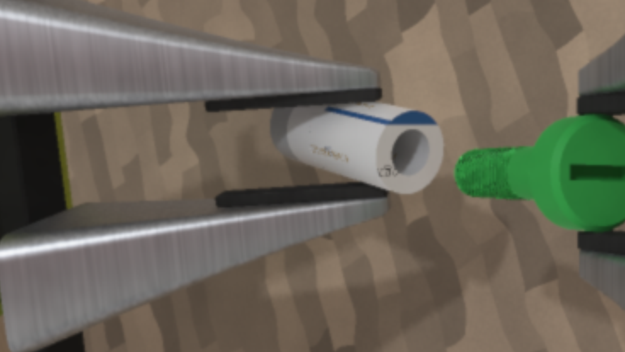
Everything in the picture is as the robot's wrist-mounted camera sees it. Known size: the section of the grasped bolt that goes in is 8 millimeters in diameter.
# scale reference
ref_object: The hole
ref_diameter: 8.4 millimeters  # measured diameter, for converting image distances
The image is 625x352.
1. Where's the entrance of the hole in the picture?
(410,152)

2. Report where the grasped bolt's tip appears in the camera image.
(474,173)

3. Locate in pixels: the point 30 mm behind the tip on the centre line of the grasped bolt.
(579,172)

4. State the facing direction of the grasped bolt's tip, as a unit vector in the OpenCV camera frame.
[-0.52, 0.03, 0.85]

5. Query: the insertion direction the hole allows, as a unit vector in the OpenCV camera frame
[-0.70, -0.15, 0.69]

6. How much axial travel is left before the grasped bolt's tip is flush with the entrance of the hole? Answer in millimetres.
18.5 mm

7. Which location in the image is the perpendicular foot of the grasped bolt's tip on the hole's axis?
(480,170)

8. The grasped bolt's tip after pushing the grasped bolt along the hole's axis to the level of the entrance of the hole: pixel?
(405,154)

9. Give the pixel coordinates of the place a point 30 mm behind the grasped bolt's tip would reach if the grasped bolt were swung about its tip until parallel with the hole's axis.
(617,211)

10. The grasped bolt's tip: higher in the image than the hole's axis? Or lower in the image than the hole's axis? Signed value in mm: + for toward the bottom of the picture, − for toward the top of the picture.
0.6

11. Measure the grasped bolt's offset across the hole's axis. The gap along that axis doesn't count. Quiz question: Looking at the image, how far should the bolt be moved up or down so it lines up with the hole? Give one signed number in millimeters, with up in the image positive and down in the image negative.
+0.6 mm

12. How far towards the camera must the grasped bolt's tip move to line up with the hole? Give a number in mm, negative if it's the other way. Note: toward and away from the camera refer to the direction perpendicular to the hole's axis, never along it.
-1.0

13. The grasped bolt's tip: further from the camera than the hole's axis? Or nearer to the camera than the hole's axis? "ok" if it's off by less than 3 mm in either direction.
ok

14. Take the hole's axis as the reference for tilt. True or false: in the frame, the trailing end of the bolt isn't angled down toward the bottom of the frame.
True

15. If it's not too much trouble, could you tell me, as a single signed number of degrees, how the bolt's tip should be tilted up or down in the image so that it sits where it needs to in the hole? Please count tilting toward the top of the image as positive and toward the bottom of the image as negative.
+7°

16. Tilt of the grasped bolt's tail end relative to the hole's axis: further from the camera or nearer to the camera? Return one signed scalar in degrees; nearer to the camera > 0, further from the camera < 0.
16

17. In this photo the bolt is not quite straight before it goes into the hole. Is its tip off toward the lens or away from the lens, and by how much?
Away from the lens, 16°
